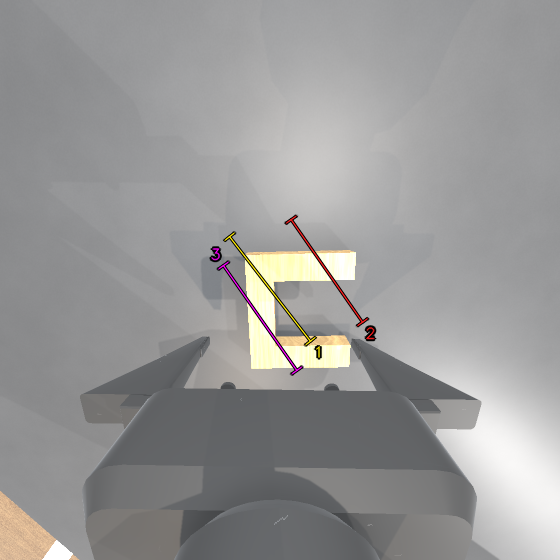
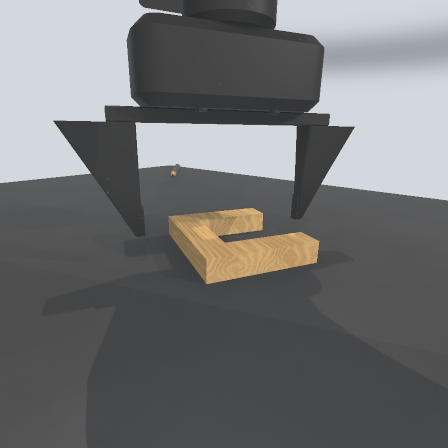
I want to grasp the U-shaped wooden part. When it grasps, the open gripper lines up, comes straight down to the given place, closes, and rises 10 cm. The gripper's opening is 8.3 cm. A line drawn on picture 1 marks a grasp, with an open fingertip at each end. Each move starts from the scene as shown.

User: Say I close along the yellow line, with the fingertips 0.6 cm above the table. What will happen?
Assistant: A finger hits the U-shaped wooden part on the way in.

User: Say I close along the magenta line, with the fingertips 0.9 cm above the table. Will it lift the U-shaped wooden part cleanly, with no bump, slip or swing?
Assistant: No.
